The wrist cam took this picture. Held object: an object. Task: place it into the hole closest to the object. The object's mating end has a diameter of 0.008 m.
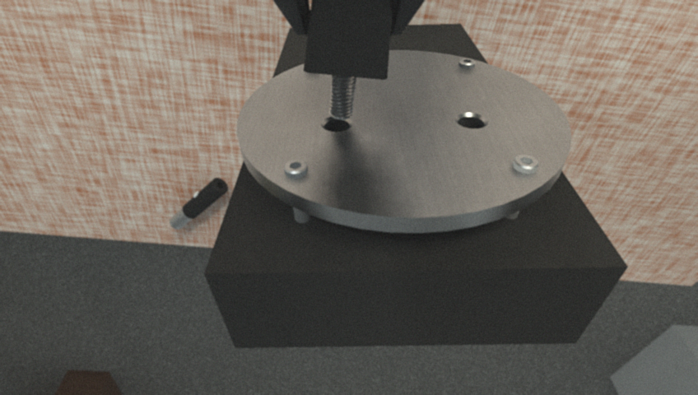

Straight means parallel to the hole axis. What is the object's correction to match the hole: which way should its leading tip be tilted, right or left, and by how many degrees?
Right, 7 degrees

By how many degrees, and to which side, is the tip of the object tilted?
7° to the left

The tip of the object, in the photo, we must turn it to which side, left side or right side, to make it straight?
right

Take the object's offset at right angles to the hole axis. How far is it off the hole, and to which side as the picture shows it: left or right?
1.4 mm to the right

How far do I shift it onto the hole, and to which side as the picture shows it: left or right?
1.4 mm to the left

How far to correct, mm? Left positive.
1.4 mm
